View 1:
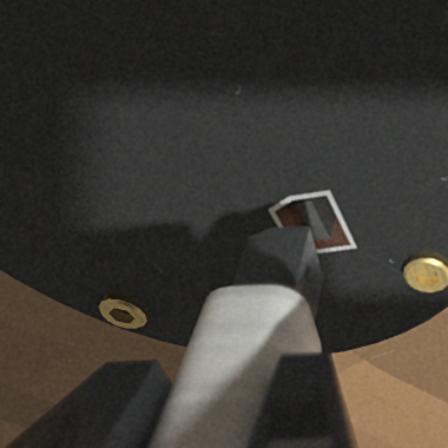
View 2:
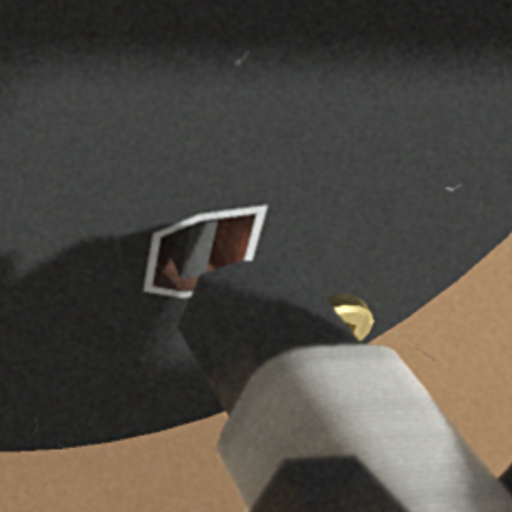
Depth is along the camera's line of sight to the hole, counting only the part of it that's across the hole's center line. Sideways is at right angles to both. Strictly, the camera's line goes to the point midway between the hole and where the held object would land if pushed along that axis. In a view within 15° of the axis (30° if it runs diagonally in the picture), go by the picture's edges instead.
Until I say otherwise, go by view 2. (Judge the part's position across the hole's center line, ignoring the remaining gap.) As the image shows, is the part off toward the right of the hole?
Yes
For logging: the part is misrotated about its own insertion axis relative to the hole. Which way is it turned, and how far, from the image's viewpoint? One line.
clockwise 11 degrees
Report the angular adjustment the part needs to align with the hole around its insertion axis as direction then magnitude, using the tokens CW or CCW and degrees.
CCW 11
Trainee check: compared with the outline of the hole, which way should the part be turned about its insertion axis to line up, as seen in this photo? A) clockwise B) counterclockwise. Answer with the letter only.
B
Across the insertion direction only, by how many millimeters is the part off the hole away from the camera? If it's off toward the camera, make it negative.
-2 mm
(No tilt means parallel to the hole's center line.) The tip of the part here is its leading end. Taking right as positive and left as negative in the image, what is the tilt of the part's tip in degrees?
-5°
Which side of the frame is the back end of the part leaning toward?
Right
